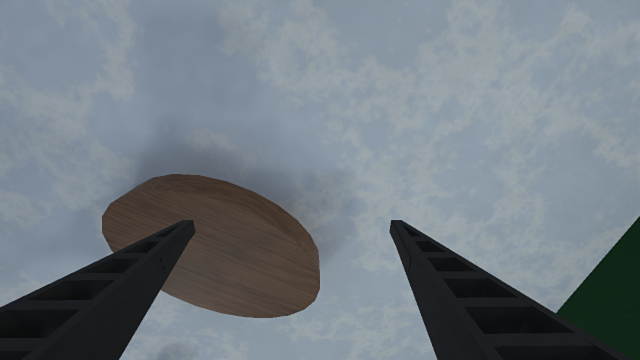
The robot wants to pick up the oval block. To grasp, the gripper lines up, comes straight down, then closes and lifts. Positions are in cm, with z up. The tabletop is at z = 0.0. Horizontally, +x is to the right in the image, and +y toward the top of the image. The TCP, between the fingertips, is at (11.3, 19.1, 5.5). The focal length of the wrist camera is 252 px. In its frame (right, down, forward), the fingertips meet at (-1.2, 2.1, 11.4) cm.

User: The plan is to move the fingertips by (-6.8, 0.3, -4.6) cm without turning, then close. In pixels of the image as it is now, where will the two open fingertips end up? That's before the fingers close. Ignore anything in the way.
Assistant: (114, 180) and (259, 180)

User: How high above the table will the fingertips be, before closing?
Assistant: 0.8 cm

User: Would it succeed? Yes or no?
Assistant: No

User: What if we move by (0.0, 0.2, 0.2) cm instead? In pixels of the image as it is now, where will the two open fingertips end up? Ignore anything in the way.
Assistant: (192, 225) and (391, 225)

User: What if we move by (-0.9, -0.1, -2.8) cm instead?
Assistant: (199, 198) and (359, 198)
